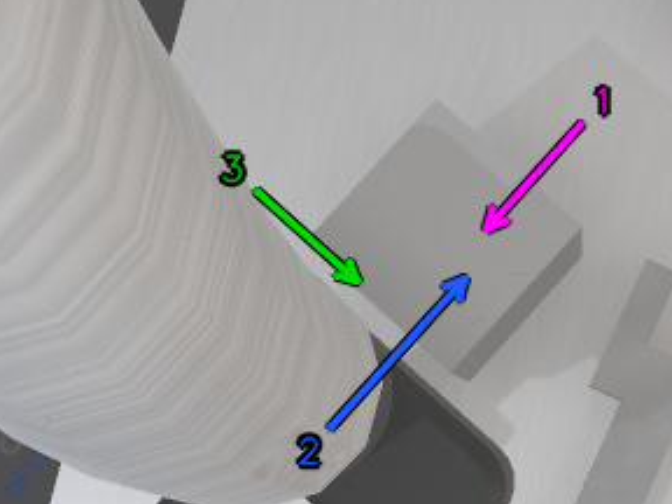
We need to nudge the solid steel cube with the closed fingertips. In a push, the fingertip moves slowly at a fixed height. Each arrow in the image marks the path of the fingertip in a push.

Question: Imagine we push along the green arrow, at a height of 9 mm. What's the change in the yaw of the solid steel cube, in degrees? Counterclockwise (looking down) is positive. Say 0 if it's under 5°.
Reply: 33
